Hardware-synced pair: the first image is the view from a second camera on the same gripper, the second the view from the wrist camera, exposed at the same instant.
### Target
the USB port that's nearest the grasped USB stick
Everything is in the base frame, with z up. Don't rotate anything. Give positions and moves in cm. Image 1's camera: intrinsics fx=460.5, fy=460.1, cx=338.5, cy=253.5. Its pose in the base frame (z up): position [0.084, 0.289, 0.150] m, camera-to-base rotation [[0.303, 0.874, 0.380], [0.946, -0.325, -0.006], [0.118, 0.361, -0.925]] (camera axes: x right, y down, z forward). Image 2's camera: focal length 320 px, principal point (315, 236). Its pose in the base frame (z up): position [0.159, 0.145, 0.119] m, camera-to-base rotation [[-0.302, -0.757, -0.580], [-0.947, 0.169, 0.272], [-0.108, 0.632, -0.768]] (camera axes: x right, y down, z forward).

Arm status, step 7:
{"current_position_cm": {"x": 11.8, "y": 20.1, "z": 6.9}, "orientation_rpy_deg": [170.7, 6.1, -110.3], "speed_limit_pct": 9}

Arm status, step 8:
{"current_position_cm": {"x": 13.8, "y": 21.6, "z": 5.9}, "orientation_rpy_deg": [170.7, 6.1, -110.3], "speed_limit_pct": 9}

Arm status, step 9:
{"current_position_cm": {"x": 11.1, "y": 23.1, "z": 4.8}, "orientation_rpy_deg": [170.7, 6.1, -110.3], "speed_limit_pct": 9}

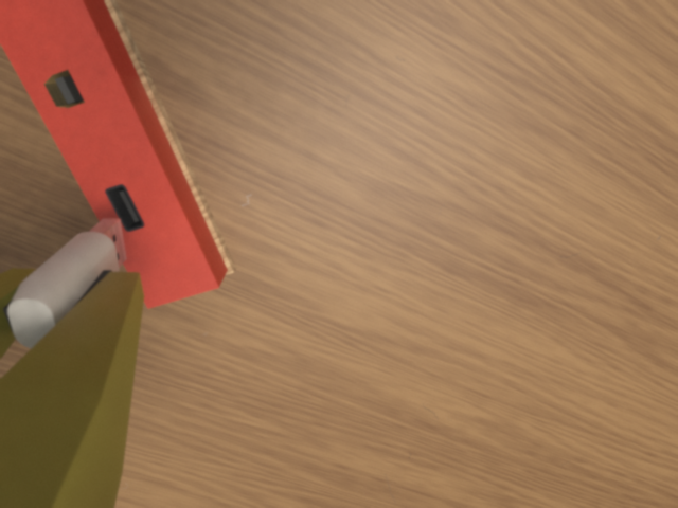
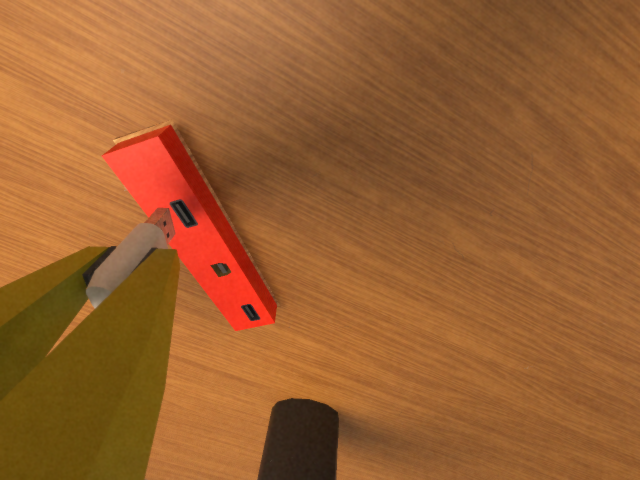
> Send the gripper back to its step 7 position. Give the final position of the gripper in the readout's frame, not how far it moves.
{"x": 11.8, "y": 20.1, "z": 6.9}
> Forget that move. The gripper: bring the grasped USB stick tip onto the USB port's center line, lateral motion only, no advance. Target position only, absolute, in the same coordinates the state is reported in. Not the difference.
{"x": 10.6, "y": 23.1, "z": 4.8}
